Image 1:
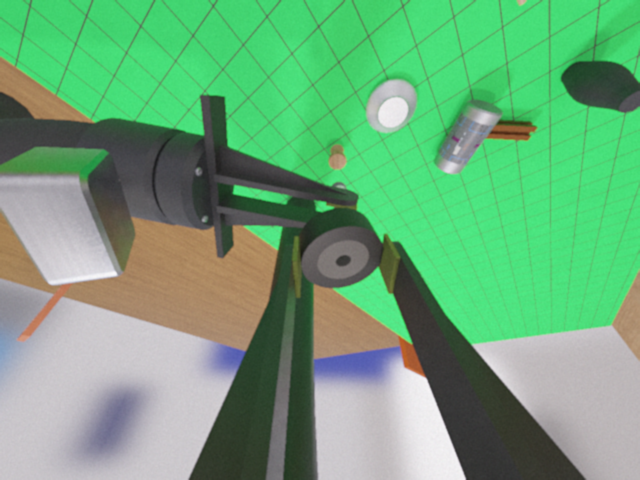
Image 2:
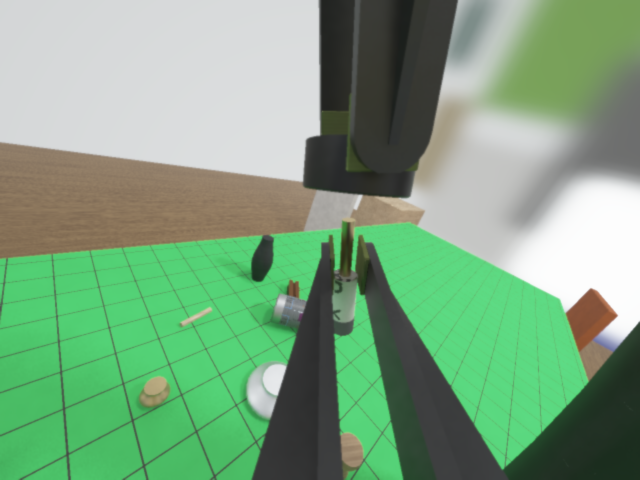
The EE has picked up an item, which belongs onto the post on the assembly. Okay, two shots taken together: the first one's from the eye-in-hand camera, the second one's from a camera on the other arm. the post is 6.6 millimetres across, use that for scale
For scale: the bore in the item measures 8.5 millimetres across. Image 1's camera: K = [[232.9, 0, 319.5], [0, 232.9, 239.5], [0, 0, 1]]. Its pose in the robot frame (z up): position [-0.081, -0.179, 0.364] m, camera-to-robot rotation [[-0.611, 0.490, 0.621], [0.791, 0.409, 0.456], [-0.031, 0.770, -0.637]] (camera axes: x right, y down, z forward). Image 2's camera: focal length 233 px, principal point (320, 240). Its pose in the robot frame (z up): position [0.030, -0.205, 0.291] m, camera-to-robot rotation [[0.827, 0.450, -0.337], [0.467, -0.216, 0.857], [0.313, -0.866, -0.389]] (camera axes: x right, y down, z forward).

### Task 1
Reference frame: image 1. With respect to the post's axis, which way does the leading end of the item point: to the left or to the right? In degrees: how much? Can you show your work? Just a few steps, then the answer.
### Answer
Leading end at (335, 239)
10 mm back along its center line: (339, 250)
If it were straight, that would be at (337, 249)
The difference has a component of 2.0 px to the right
At about 1.78 px/mm, that's 2.0 / 1.78 = 1.1 mm
Its rear end leans asin(1.1 / 10) = 6° that way, so its leading end points to the left
Answer: 6 degrees left

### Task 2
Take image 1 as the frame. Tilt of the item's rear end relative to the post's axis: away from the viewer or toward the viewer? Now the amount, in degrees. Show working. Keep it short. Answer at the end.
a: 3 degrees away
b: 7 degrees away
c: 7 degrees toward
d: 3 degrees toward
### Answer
If it were straight, the item would be seen about 34° from end-on
It's seen about 41° from end-on
Its rear end leans 41 - 34 = 7° away from the viewer, so its leading end points toward the viewer
Answer: b
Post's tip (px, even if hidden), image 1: (348, 227)
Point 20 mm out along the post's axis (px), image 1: (352, 244)
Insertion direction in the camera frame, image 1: [-0.03, -0.55, 0.84]
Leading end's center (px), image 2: (355, 192)
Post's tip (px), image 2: (348, 219)
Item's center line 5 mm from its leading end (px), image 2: (356, 180)
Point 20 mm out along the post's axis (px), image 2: (351, 178)
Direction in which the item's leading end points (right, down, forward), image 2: [-0.09, 0.96, 0.25]
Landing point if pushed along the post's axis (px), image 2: (352, 226)
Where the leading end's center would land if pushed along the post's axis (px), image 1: (333, 226)

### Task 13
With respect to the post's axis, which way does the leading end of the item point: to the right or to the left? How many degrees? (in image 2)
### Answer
3 degrees left

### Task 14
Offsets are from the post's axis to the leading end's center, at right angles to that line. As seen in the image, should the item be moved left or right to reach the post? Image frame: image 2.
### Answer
Left

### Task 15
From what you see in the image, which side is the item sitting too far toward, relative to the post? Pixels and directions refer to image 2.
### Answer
The right
